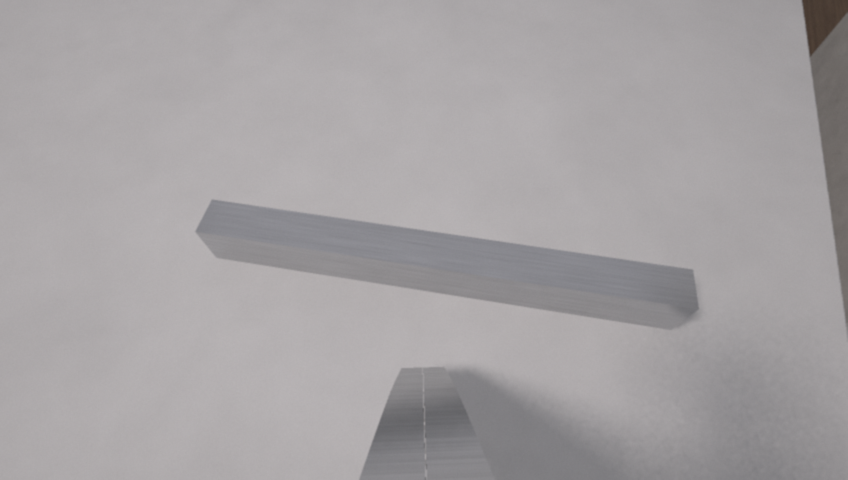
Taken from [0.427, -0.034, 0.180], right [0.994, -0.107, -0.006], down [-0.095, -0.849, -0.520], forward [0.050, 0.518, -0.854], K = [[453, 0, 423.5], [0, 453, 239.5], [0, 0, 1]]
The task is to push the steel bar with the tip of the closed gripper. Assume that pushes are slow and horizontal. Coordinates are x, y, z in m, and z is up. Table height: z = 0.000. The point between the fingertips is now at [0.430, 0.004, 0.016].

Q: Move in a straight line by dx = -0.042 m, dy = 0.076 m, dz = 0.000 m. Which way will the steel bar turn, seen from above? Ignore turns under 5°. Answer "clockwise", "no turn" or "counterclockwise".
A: clockwise
